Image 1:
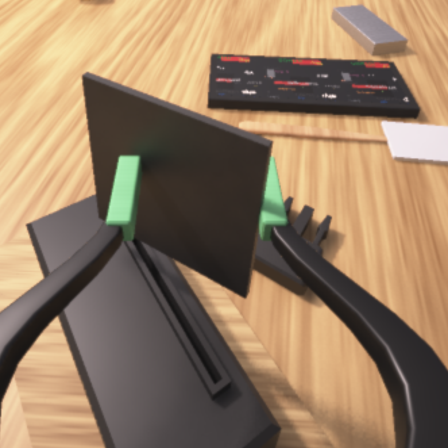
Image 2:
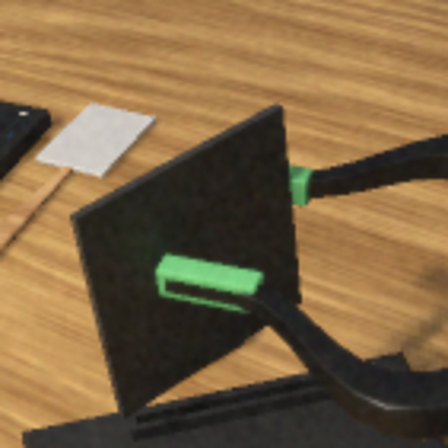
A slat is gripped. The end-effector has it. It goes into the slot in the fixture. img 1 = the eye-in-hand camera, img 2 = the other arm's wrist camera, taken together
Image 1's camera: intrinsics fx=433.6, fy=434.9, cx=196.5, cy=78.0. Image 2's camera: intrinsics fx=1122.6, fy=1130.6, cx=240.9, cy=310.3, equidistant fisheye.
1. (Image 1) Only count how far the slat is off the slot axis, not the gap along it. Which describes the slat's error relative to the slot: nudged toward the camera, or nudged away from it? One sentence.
It's nudged away from the camera.
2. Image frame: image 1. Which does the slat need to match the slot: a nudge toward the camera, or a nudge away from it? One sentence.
It needs a nudge toward the camera.
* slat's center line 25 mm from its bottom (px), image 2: (200, 275)
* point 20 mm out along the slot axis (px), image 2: (242, 337)
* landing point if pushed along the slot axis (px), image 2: (217, 391)
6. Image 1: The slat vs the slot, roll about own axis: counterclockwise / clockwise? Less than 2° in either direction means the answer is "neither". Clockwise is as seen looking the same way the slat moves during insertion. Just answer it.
counterclockwise
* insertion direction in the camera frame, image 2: [0.06, 0.73, 0.68]
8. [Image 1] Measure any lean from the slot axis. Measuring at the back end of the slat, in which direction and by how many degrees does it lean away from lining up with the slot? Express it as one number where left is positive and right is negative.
-1.6°
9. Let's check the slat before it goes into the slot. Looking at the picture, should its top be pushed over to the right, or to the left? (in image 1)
Left
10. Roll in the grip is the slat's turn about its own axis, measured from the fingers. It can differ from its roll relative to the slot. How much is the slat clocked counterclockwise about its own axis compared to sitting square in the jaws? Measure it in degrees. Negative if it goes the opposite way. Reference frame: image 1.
-30.5
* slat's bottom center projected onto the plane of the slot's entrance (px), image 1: (169, 274)
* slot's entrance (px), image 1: (168, 296)
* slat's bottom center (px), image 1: (168, 252)
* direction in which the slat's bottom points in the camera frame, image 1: [-0.03, 0.85, 0.52]
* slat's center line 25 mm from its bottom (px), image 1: (168, 195)
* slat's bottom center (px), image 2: (214, 357)
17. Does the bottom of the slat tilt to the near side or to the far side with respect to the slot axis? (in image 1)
near side
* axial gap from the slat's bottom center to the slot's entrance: 11.9 mm
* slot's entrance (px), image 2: (247, 396)
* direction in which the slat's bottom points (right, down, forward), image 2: [0.11, 0.75, 0.65]
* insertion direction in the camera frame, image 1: [-0.01, 0.82, 0.57]
